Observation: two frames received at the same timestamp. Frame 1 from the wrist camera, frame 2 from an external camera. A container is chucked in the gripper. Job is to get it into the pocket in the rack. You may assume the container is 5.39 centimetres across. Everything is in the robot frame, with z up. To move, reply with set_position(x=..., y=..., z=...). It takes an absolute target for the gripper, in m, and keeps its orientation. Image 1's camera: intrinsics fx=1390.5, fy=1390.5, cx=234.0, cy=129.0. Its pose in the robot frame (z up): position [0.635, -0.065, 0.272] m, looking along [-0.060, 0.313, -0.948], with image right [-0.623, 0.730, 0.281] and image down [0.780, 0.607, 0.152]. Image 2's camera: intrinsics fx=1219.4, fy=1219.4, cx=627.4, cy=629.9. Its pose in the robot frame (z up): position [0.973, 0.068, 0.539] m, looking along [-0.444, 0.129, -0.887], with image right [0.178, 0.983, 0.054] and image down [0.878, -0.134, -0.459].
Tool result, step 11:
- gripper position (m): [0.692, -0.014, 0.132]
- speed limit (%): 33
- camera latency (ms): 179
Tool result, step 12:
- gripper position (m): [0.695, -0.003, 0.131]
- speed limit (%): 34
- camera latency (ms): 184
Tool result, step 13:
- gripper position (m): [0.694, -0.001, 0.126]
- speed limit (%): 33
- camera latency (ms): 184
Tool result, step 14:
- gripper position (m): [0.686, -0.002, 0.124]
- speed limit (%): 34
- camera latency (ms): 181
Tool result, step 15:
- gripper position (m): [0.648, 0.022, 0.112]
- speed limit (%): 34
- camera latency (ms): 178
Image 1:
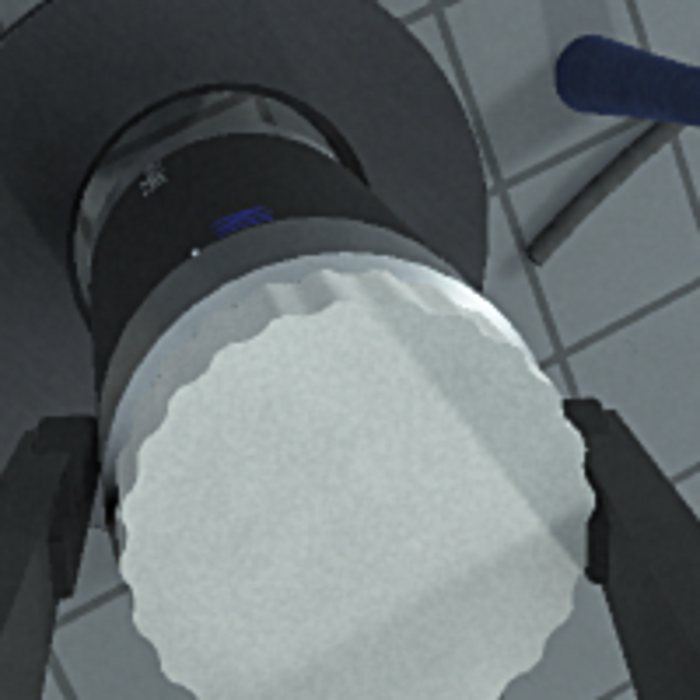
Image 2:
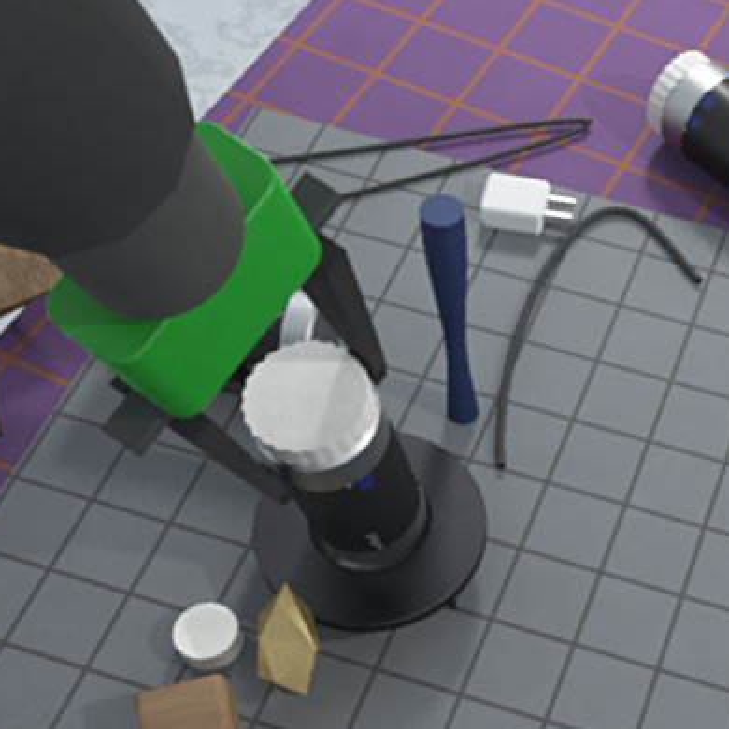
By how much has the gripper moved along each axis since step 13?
[-0.046, 0.023, -0.014]
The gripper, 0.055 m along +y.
set_position(x=0.648, y=0.077, z=0.112)
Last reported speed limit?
34%
